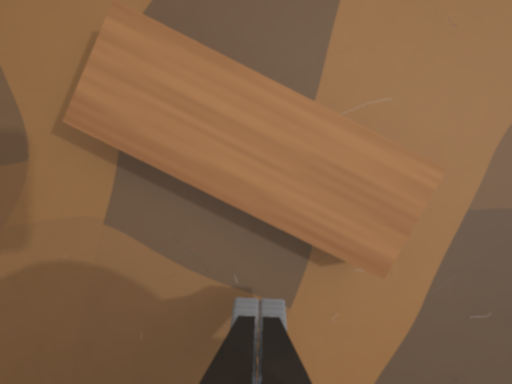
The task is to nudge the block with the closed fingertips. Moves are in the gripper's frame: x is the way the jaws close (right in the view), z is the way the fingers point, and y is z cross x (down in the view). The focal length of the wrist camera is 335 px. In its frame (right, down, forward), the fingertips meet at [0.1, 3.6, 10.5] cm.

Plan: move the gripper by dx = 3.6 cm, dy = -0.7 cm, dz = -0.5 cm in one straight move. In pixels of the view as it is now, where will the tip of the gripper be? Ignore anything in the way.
[382, 303]

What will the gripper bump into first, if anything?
Nothing

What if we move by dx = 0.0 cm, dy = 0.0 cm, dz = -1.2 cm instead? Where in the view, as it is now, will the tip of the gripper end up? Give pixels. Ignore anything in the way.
[258, 337]

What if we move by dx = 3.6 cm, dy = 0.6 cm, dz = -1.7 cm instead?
[391, 374]

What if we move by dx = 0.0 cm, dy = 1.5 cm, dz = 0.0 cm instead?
[258, 343]

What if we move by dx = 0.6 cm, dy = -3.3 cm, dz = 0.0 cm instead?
[283, 213]
